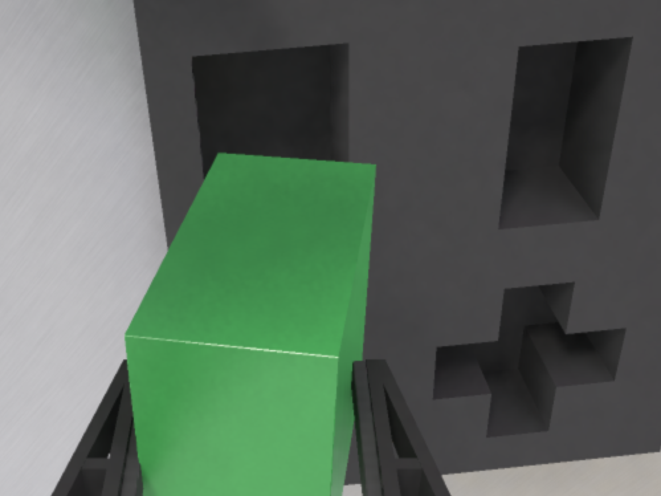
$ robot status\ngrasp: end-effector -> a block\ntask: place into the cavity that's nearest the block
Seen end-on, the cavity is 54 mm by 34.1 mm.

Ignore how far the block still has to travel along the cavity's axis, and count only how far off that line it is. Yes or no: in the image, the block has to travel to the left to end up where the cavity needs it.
No
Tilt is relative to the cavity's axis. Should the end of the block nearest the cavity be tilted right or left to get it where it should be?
left
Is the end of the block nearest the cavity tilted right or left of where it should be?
right
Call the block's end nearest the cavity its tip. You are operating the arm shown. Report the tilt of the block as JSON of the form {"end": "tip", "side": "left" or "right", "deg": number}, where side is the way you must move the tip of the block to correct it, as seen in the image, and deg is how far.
{"end": "tip", "side": "left", "deg": 15}
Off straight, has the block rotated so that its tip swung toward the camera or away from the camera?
Away from the camera
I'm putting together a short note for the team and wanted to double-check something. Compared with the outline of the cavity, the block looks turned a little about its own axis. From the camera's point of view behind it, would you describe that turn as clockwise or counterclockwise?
Clockwise
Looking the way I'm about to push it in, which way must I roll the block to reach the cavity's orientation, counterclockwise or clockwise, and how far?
Counterclockwise, 3°.
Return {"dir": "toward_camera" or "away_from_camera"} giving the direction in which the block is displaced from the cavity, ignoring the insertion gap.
{"dir": "away_from_camera"}
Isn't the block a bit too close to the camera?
No
